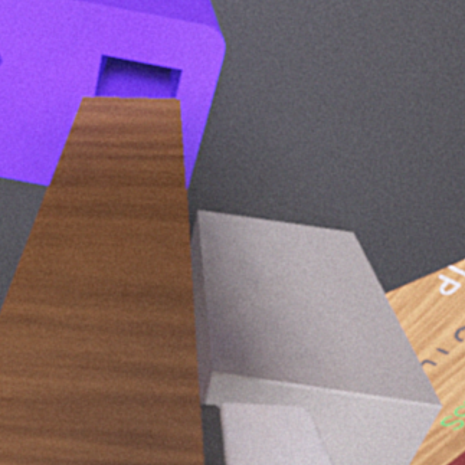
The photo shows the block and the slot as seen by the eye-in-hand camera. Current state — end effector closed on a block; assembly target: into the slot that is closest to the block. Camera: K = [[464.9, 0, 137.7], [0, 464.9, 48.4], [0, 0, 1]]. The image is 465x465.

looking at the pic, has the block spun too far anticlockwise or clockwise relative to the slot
anticlockwise
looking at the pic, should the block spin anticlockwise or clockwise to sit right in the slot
clockwise
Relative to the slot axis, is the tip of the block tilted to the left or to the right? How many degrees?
0 deg
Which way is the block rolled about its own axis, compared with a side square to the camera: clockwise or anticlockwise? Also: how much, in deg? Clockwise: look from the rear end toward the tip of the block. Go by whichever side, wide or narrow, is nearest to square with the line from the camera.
7 deg anticlockwise
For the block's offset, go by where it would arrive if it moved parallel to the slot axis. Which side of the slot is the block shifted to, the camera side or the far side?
The camera side, 4.7 mm.
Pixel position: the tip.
(131, 126)
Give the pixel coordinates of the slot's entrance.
(137, 87)
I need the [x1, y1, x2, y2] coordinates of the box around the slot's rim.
[93, 53, 182, 118]
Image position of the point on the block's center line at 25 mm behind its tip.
(122, 191)
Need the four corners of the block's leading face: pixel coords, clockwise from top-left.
(82, 95), (181, 98), (179, 155), (84, 152)
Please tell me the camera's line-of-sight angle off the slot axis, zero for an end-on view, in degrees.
26
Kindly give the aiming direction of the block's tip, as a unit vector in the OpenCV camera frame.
[0.06, -0.36, 0.93]
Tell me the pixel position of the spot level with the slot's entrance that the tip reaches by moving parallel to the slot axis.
(138, 73)
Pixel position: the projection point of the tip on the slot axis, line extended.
(129, 142)
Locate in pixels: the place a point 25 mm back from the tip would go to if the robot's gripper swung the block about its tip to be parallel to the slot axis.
(122, 191)
